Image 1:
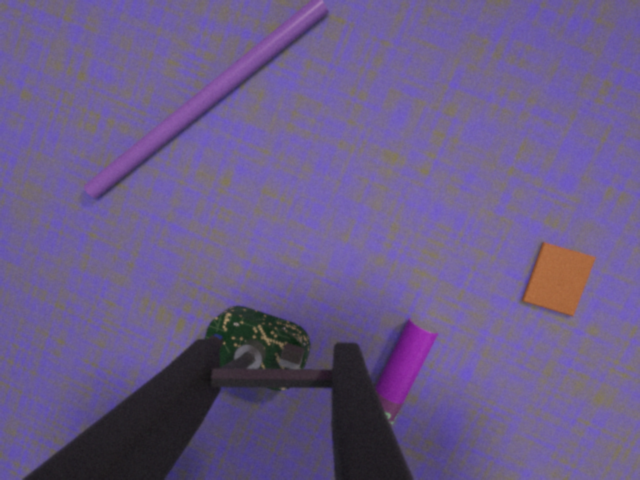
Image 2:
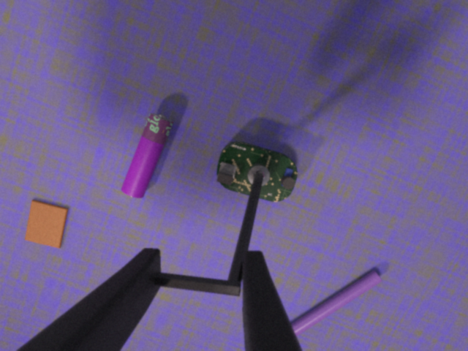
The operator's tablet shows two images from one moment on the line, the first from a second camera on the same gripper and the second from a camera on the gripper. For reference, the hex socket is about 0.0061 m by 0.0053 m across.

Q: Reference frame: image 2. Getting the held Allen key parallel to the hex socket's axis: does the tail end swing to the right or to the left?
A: right
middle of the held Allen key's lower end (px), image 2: (259, 176)
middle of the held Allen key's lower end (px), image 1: (247, 359)
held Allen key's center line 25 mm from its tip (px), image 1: (242, 363)
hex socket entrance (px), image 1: (248, 358)
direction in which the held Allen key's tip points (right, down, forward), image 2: [0.17, -0.48, 0.86]
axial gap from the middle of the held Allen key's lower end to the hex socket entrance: 1 mm
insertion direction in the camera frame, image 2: [-0.03, -0.19, 0.98]
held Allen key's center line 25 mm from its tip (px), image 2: (253, 200)
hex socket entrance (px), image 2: (258, 176)
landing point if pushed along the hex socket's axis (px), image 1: (248, 358)
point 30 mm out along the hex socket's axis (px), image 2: (264, 188)
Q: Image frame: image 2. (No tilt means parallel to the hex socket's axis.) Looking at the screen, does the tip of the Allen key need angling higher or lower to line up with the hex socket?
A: Lower
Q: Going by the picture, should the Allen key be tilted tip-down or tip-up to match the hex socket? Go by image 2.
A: tip-down
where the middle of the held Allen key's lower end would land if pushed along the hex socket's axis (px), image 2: (258, 175)
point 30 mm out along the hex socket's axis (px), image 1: (225, 387)
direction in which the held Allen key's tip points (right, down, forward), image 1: [-0.07, 0.19, 0.98]
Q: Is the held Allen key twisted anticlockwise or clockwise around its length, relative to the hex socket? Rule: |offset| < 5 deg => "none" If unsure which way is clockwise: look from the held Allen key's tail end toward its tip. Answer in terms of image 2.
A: anticlockwise
